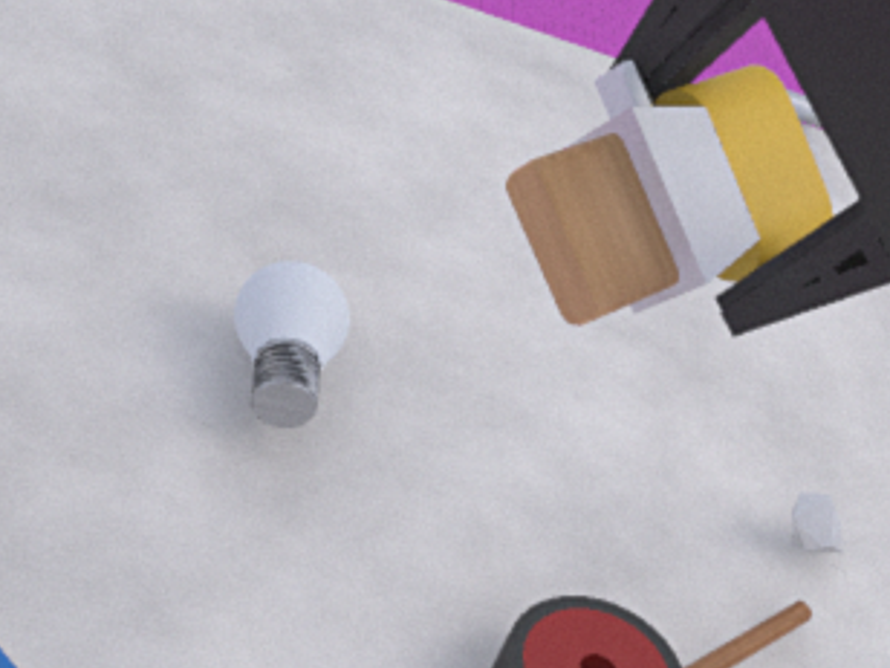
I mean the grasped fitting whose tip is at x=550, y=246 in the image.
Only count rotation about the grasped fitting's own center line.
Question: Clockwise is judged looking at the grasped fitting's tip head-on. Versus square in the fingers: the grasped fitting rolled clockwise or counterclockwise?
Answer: Clockwise
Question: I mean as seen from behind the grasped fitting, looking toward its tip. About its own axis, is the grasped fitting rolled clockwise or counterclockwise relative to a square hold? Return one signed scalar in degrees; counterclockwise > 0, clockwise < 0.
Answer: 8.0
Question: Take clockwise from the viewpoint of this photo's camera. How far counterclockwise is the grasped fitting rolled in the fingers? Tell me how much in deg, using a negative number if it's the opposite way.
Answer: -8.0
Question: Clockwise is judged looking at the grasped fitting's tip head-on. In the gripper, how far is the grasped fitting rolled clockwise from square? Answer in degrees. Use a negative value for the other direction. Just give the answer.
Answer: 8.0
